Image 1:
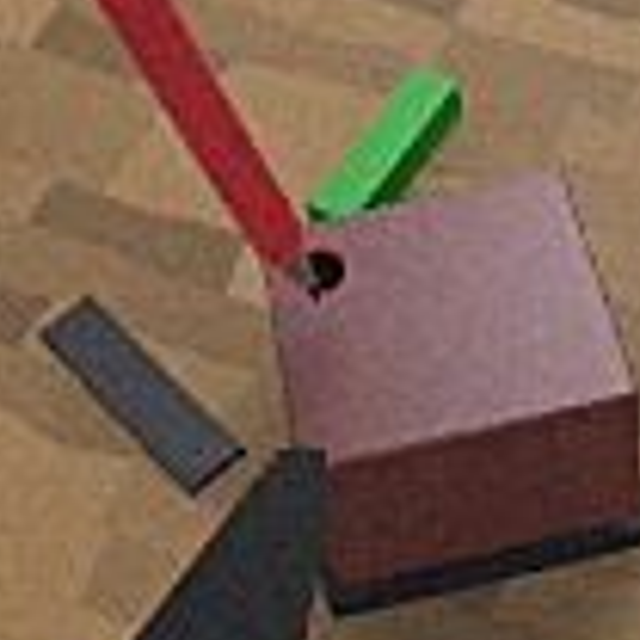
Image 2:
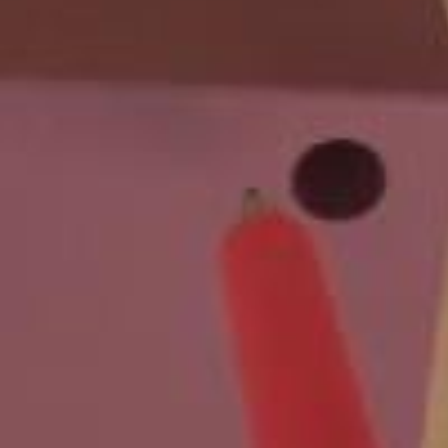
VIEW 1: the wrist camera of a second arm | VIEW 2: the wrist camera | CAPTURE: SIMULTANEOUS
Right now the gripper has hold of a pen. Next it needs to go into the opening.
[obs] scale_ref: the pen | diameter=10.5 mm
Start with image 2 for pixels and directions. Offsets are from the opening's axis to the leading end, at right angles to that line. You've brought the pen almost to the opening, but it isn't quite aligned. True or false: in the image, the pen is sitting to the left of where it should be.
True
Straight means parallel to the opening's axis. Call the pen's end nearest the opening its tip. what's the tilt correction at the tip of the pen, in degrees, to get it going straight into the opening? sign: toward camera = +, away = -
+11°
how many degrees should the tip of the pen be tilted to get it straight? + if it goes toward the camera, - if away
+11°
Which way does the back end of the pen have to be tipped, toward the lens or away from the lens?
Away from the lens
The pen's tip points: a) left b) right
a
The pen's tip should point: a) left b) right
b
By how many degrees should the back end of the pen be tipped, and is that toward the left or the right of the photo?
4°, toward the left.
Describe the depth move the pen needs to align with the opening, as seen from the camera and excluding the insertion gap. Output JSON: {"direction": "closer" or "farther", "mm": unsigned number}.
{"direction": "farther", "mm": 3}
